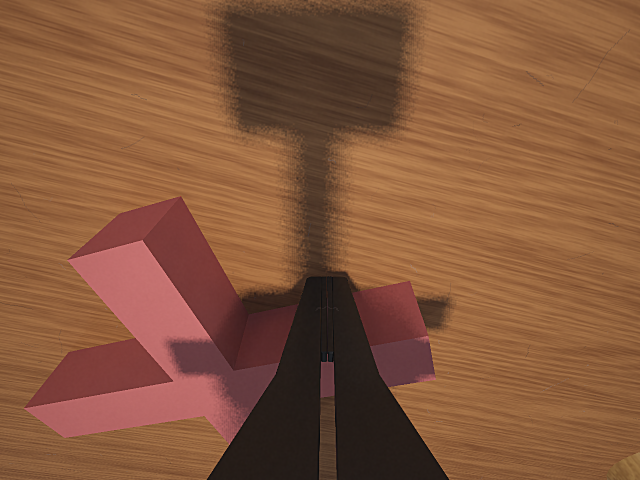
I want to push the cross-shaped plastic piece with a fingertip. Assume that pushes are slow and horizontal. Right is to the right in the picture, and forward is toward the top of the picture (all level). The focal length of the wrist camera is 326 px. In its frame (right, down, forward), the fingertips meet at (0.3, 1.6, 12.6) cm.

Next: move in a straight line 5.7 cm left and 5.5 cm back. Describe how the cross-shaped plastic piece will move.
It slides along with almost no turn.

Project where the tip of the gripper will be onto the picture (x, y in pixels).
(206, 367)
